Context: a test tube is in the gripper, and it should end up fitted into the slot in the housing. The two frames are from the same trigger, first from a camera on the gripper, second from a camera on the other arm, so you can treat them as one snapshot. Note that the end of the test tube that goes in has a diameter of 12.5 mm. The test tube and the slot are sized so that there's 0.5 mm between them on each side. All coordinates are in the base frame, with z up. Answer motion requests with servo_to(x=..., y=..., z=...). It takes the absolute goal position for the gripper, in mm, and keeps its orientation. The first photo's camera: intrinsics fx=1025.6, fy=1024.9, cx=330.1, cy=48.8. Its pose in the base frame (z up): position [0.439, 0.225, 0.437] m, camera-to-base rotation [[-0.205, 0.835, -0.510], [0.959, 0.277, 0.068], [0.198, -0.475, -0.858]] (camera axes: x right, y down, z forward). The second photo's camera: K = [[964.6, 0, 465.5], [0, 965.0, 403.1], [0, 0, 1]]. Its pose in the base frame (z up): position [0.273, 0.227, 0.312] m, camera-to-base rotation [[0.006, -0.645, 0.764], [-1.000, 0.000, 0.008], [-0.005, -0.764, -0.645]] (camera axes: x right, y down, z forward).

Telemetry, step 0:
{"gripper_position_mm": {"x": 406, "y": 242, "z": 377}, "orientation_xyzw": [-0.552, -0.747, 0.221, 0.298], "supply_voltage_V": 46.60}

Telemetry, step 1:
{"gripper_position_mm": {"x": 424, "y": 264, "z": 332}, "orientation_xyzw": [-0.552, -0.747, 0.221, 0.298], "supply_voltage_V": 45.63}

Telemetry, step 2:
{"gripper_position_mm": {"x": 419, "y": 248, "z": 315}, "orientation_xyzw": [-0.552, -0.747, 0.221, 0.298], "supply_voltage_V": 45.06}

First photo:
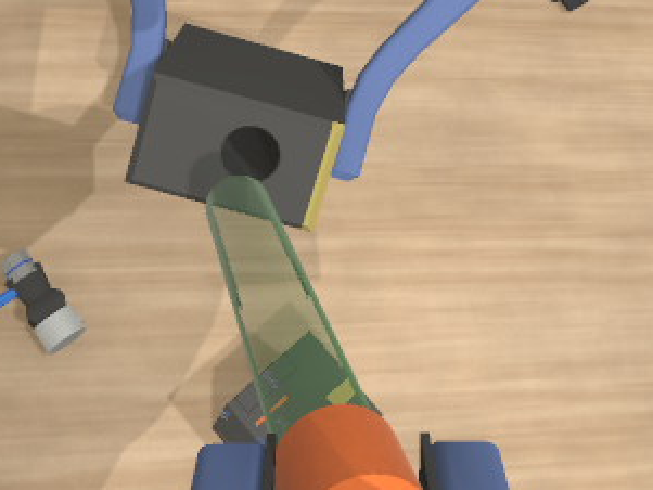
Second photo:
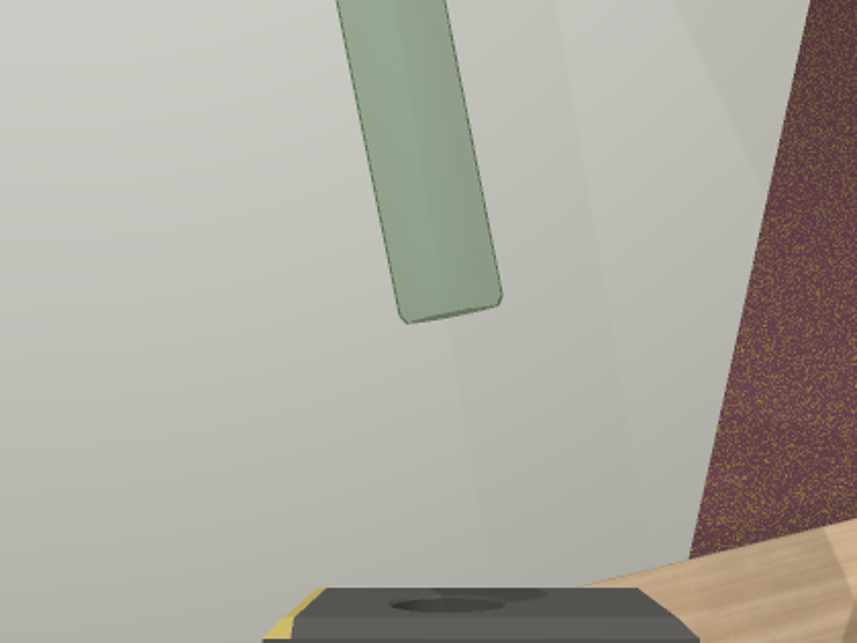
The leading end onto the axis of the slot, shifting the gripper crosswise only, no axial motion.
servo_to(x=420, y=249, z=314)
